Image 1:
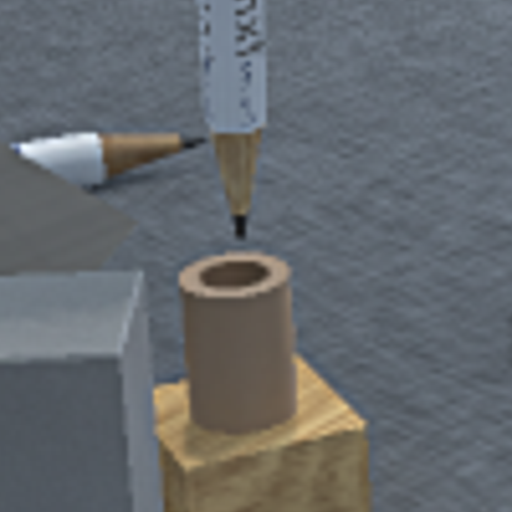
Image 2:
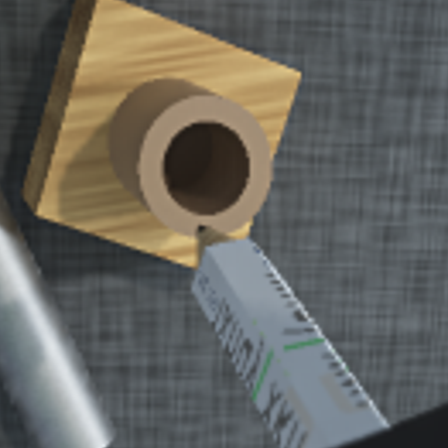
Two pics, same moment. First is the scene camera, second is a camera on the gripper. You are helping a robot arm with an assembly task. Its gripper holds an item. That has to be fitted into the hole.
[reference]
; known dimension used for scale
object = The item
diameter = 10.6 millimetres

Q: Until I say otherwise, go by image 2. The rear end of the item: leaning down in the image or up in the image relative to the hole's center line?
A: down
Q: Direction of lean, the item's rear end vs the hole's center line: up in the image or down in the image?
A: down
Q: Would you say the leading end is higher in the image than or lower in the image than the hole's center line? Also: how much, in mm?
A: lower, 6 mm
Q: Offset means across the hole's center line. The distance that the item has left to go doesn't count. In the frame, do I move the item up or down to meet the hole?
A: up
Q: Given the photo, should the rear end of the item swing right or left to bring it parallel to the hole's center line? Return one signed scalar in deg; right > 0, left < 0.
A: 2
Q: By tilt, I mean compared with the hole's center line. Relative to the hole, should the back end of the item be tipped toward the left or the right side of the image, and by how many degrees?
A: Toward the right side, 2 degrees
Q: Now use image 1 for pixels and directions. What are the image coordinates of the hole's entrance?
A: (234, 274)
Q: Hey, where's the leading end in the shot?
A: (240, 239)
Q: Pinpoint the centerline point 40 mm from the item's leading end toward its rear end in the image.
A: (231, 20)
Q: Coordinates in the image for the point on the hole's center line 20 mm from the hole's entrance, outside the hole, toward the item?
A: (226, 164)
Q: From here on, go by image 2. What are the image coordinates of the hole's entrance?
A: (206, 168)
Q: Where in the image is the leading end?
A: (201, 228)
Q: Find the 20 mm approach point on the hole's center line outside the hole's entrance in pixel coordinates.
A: (242, 192)
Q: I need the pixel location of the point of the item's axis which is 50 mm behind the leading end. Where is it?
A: (286, 361)
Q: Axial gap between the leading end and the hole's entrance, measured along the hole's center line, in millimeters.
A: 9 mm
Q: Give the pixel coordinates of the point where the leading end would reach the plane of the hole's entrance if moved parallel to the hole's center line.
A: (186, 216)
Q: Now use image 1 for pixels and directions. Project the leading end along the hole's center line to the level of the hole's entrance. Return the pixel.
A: (244, 289)
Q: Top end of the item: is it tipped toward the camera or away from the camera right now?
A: toward
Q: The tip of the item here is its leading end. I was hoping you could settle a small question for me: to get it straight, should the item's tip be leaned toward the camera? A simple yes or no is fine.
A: Yes
